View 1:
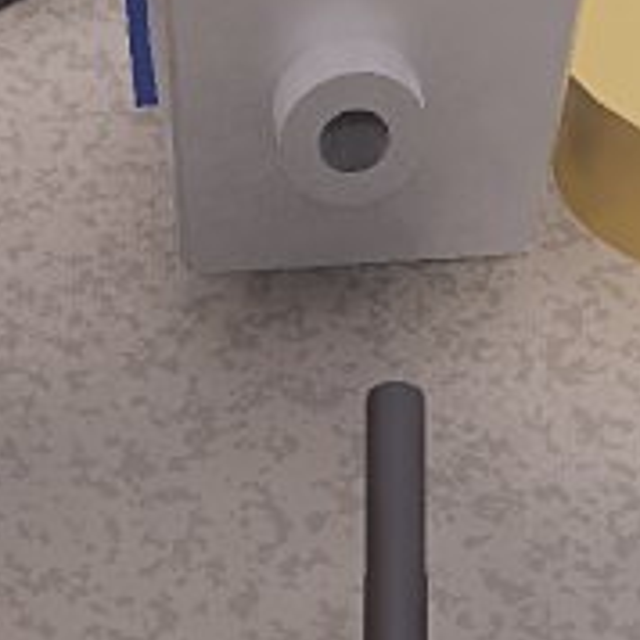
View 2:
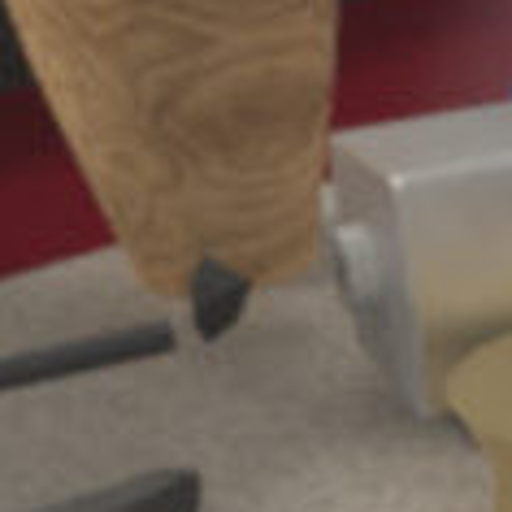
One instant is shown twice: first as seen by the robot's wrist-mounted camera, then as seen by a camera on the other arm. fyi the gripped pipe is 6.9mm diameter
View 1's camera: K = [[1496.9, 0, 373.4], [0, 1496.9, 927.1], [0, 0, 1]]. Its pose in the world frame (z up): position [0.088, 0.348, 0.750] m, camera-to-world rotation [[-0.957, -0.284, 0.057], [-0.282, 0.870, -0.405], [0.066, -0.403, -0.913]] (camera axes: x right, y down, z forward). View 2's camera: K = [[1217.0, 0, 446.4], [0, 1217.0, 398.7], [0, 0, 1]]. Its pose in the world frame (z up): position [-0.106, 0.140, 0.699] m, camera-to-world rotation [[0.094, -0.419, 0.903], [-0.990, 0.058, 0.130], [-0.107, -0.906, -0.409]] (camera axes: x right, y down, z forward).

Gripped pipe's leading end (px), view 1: [395, 401]
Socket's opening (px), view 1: [354, 141]
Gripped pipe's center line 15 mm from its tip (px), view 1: [395, 511]
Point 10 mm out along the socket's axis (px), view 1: [366, 201]
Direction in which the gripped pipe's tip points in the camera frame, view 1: [0.01, -0.94, 0.34]
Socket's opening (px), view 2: [341, 272]
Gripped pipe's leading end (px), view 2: [171, 334]
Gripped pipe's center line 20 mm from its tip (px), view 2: [71, 358]
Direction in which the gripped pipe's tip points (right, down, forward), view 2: [0.97, -0.24, 0.10]
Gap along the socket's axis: 35.7 mm
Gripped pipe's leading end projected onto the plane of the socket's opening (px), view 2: [344, 296]
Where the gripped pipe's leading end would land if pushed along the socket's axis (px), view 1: [349, 179]

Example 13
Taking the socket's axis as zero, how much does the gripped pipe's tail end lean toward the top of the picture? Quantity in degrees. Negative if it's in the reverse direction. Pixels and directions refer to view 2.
-1

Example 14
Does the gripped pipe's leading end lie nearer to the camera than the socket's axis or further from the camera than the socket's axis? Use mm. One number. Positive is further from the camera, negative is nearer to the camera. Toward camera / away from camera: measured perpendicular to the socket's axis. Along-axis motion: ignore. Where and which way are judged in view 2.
1.9

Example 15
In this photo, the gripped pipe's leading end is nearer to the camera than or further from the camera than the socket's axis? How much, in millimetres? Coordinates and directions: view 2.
1.9 mm further

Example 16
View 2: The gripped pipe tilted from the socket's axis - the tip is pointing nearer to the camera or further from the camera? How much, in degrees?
10° nearer

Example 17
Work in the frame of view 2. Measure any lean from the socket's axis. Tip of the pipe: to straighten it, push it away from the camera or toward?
Away

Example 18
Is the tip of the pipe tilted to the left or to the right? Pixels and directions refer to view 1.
The tip is tilted to the right.

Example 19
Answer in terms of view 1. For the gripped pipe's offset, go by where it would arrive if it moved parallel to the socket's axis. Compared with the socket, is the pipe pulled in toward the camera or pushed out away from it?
Pushed out

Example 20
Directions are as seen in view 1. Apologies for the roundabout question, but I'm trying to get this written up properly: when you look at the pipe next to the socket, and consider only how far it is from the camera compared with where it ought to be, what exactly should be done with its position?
Move it closer to the camera
